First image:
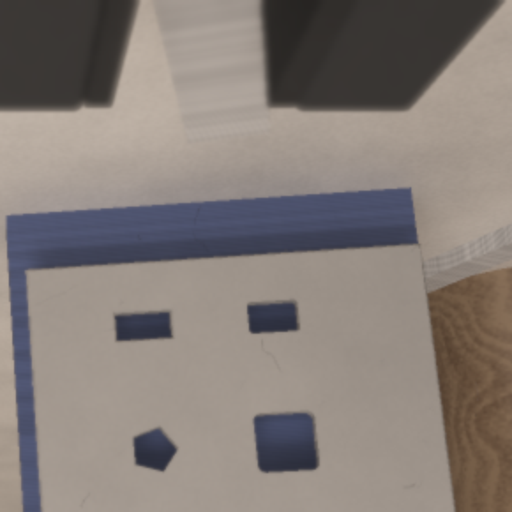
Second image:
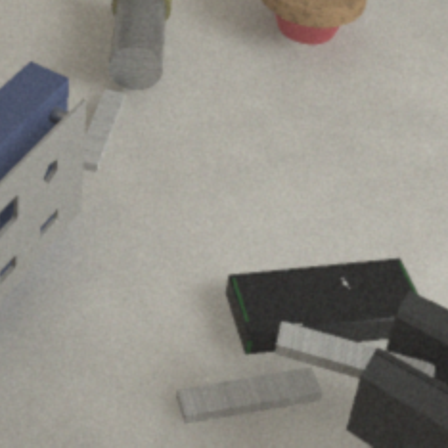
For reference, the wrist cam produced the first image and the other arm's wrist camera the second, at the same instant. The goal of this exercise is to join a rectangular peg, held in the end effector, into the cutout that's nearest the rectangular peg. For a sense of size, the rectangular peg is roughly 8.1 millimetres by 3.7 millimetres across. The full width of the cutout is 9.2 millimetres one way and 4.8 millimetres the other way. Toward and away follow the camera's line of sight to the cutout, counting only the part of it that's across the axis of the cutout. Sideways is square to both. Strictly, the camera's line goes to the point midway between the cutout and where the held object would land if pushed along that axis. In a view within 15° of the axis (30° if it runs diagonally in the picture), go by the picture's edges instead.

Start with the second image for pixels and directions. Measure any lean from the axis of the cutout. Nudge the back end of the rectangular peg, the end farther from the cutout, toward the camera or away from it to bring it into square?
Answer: Toward the camera

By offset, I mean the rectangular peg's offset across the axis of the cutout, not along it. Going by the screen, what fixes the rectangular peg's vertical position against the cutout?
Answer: Bring it lower

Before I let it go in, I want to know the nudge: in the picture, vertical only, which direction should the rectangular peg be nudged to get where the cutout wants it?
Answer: Down

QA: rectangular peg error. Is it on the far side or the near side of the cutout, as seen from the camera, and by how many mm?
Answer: Near side, 2.6 mm

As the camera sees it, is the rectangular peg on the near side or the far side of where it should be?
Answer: the near side

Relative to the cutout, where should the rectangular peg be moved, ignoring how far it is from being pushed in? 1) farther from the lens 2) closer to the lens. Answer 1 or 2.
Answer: 1

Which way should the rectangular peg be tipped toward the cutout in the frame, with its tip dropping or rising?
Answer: rising
